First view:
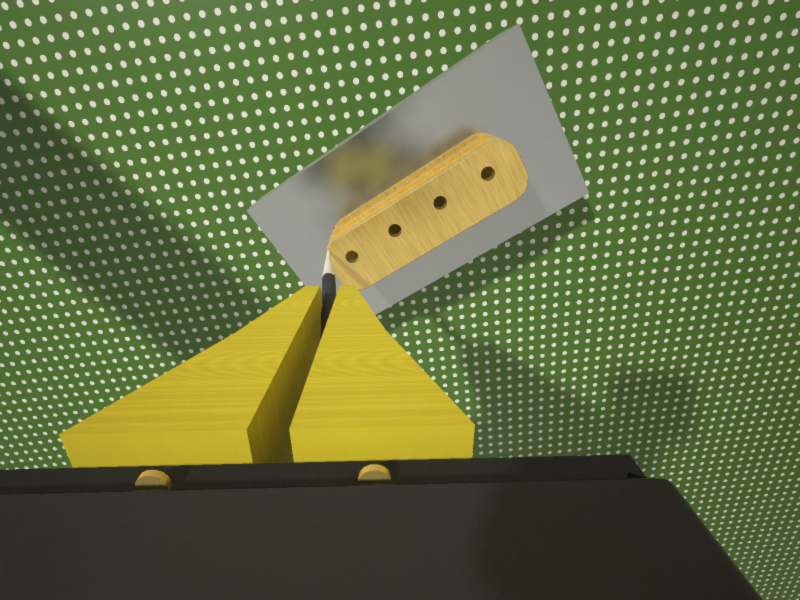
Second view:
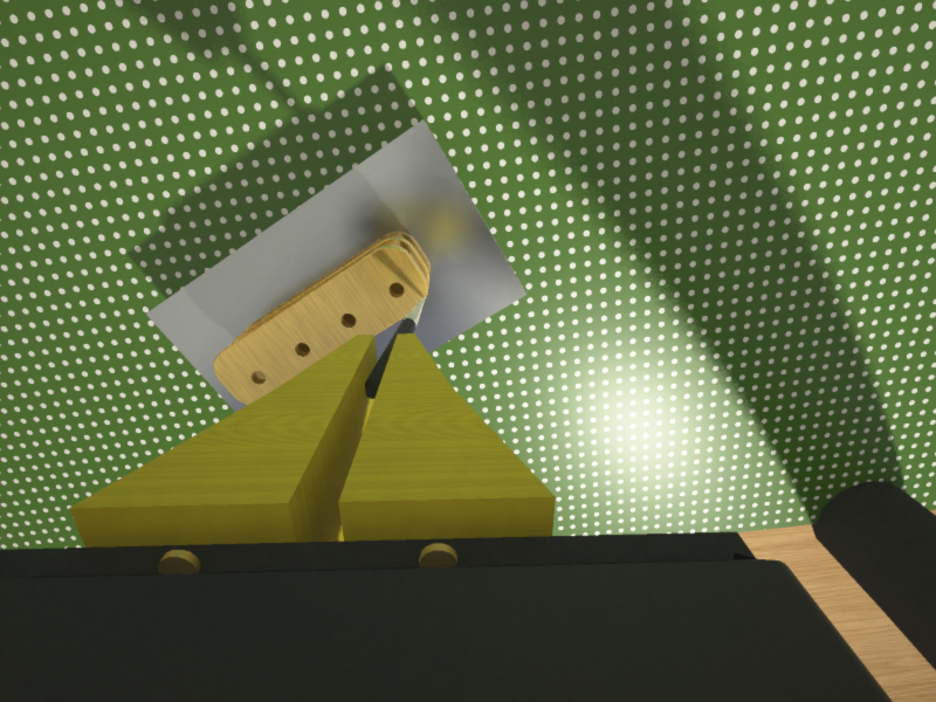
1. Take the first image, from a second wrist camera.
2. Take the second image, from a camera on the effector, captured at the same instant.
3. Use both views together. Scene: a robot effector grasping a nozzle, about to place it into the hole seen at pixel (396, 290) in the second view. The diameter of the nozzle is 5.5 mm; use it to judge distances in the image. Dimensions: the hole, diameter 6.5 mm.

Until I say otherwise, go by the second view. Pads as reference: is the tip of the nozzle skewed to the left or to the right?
right
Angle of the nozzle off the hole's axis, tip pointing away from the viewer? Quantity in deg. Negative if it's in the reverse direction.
-2
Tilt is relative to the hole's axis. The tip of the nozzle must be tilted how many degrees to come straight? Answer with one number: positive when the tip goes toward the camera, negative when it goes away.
-2°
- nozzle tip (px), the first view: (328, 251)
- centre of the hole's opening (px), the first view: (352, 256)
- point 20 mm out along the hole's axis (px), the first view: (349, 272)
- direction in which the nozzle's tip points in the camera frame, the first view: [-0.13, -0.44, 0.89]
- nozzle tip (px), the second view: (424, 297)
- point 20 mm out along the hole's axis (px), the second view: (391, 304)
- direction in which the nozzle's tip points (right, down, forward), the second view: [0.09, -0.39, 0.92]
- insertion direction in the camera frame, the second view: [-0.02, -0.39, 0.92]
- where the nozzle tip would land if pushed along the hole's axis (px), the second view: (424, 297)
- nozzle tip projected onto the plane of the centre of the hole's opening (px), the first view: (328, 250)
